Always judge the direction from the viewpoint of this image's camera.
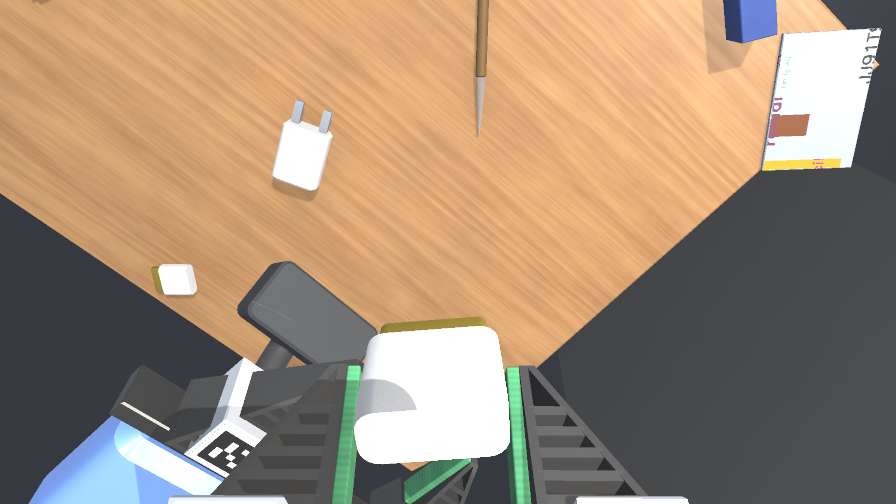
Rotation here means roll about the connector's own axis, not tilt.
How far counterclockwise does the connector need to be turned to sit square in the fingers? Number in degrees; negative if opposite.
-6
